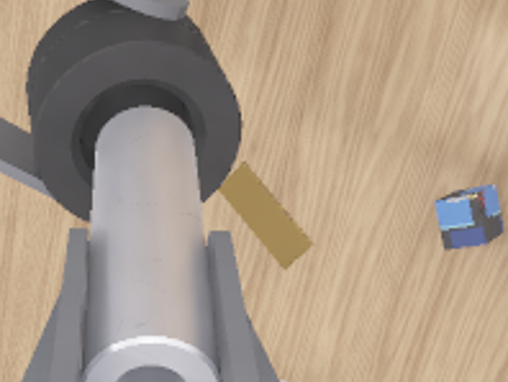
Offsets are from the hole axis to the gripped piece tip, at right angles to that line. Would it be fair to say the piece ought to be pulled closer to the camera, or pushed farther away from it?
pushed
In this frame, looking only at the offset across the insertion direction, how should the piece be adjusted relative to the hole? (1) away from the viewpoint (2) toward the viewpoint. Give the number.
1
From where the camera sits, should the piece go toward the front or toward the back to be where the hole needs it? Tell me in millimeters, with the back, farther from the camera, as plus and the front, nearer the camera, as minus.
+2.0 mm
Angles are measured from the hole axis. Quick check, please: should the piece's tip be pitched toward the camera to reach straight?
Yes
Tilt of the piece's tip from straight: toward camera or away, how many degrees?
Away, 2.7°
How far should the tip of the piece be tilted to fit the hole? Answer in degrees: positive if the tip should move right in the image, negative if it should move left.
-8.0°
